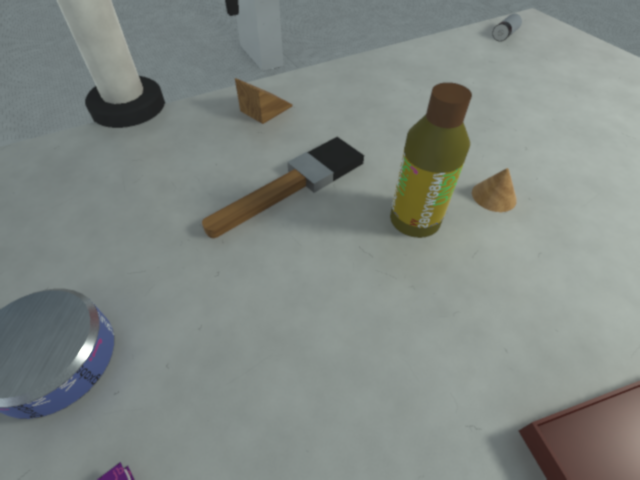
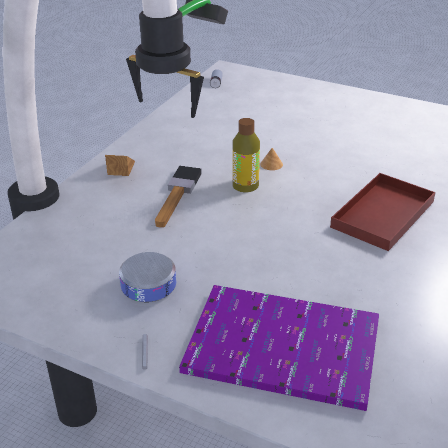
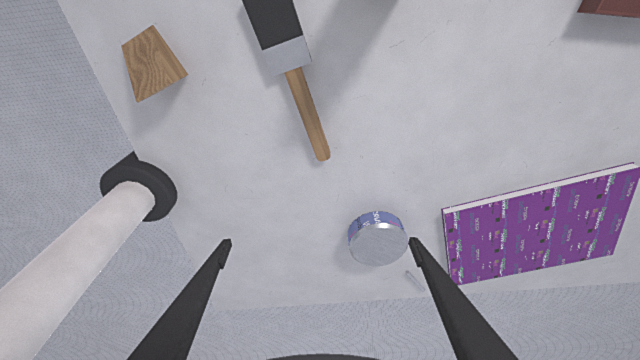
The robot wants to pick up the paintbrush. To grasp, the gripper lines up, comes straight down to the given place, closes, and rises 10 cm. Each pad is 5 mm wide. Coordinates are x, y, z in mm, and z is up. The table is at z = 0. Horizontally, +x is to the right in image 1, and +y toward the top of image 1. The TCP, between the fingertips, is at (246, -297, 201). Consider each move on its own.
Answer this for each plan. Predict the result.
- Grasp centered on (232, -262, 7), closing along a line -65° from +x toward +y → It's held firmly, and lifts cleanly.
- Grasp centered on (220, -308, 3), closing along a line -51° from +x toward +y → It's held firmly, and lifts cleanly.
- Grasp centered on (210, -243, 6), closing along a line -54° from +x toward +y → A finger hits the paintbrush on the way in.
